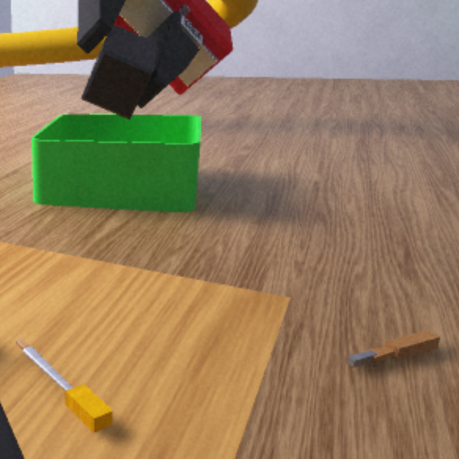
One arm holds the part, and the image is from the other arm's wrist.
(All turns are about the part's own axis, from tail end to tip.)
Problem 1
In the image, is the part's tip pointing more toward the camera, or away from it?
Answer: Toward
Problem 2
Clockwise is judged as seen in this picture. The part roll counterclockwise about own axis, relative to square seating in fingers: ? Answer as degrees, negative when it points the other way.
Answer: 21
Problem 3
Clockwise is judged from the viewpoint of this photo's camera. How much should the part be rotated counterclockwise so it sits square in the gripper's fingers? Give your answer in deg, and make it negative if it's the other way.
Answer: -21
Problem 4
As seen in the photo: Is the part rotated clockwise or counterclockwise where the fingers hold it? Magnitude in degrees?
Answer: Counterclockwise, 21 degrees
